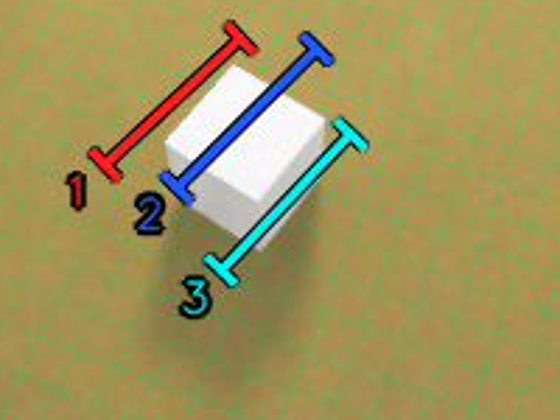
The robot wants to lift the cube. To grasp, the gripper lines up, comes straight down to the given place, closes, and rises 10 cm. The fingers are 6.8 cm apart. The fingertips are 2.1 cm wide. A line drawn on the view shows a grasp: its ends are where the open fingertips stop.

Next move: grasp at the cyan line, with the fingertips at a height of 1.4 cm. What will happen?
It's held firmly, and lifts cleanly.
